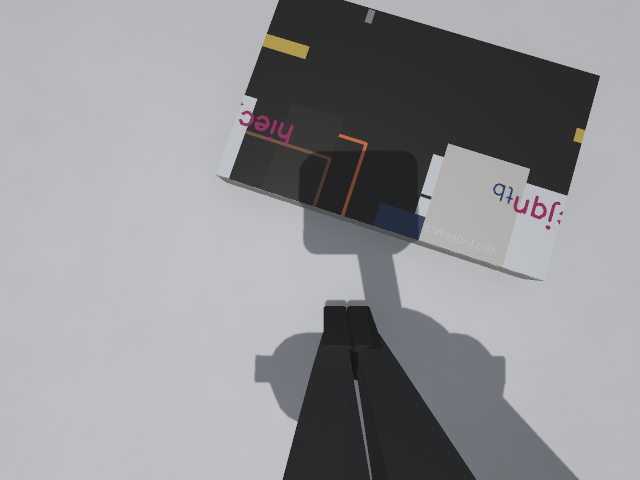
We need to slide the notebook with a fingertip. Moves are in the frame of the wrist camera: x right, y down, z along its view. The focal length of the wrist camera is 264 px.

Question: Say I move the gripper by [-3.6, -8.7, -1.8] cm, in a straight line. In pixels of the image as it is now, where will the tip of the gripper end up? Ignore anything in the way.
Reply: [254, 100]

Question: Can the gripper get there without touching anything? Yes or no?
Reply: Yes

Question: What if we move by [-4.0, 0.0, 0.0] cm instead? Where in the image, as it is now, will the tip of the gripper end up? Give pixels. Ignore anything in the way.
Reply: [254, 319]

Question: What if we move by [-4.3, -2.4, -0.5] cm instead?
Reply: [246, 267]

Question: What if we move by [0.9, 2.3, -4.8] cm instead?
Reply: [400, 463]

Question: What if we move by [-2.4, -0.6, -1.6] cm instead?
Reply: [287, 317]

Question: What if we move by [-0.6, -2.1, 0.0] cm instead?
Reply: [333, 273]

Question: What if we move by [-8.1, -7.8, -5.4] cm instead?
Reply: [28, 60]
